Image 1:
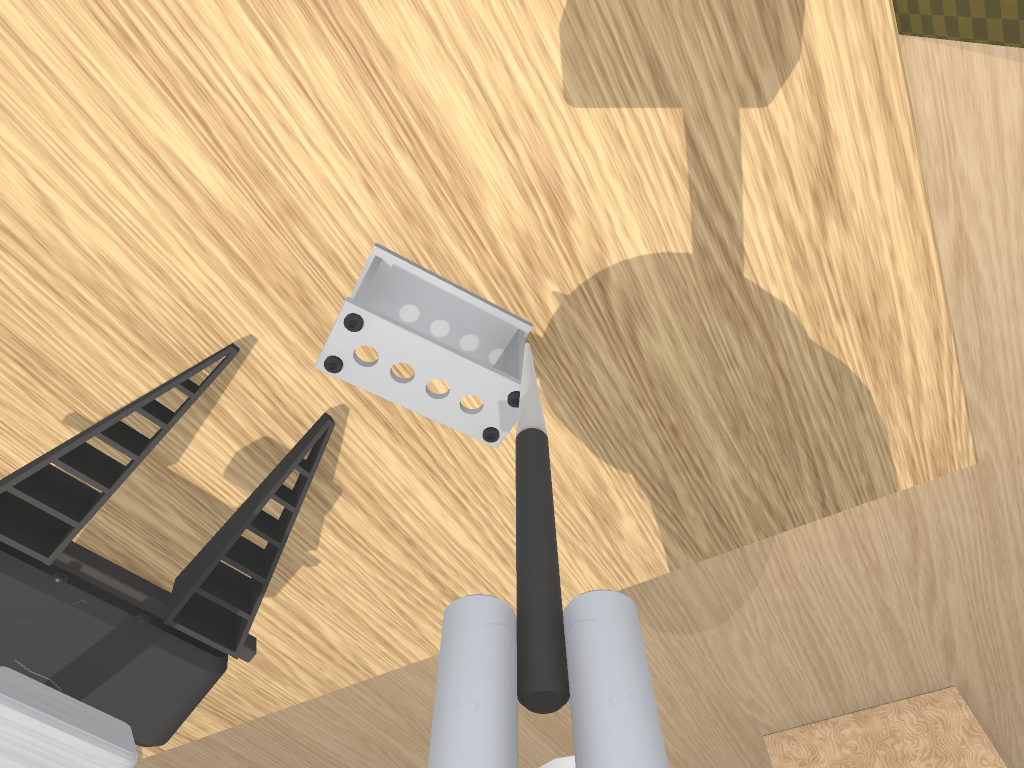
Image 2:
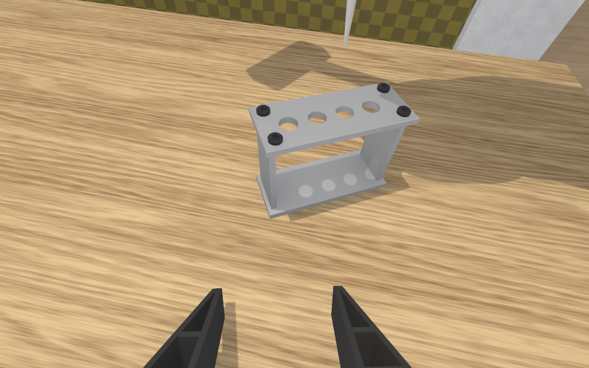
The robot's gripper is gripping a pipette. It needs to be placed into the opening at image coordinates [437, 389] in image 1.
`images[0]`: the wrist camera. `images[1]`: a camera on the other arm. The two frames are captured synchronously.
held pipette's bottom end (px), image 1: (527,345)
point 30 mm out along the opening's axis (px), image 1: (427,443)
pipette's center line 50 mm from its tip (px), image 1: (531,438)
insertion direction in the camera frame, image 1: [0.00, -0.55, 0.83]
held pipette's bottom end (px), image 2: (345,45)
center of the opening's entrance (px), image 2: (344,112)
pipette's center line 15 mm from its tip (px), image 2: (349,13)
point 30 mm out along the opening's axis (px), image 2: (359,48)
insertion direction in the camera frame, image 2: [-0.04, 0.59, 0.80]
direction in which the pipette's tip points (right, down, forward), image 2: [0.00, 0.61, 0.79]
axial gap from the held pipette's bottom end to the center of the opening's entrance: 10.5 mm
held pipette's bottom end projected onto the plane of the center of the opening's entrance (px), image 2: (341,64)
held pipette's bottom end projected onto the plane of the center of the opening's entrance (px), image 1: (526,329)
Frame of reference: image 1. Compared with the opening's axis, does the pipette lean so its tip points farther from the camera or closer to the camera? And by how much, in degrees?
farther, 2 degrees
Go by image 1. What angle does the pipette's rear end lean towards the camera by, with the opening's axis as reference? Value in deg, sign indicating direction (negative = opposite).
+2
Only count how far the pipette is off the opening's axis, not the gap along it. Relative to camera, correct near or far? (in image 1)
Far
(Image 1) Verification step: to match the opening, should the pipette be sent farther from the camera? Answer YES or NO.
YES
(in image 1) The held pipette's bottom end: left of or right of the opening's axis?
right
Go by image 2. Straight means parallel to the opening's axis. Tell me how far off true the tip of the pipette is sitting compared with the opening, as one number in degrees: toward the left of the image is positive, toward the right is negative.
-2°
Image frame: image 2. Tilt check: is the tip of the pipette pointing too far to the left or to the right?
right
